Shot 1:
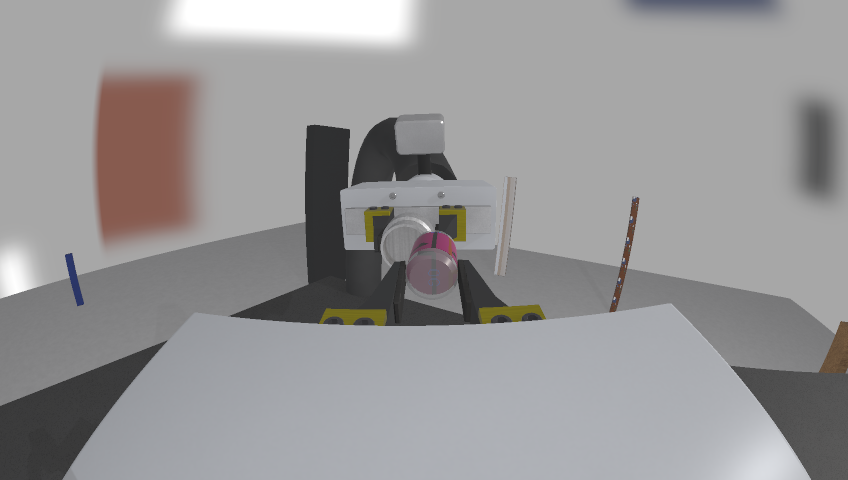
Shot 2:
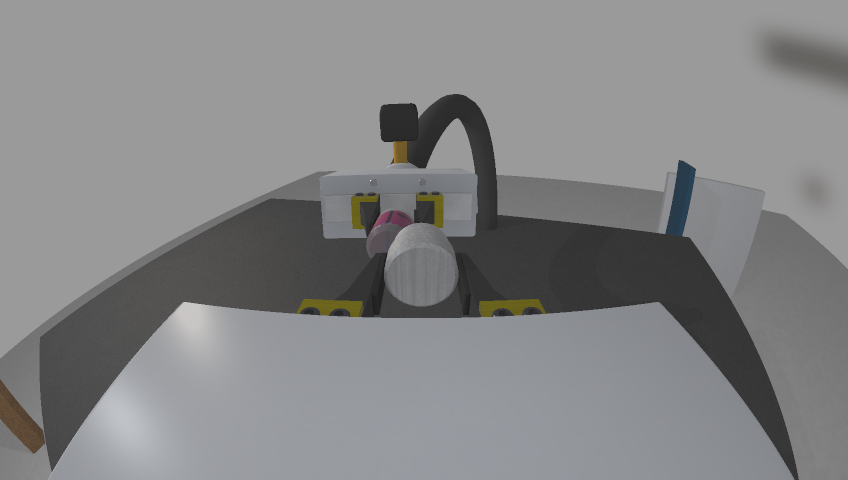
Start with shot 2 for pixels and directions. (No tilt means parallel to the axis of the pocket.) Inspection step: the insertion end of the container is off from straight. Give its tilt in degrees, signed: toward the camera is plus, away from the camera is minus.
3°

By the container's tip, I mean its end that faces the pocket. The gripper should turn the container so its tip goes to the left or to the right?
So the tip goes to the right.

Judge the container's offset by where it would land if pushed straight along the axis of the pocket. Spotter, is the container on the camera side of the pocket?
No

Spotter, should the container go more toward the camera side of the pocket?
Yes

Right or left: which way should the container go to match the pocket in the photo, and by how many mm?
Right, 14.0 mm
